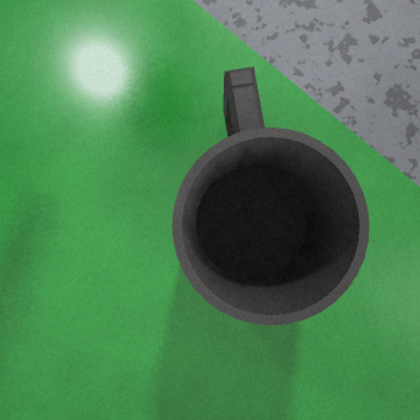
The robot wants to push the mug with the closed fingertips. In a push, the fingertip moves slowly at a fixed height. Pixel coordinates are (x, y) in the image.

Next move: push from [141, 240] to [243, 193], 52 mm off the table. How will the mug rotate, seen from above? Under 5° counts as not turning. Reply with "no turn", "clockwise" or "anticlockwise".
clockwise
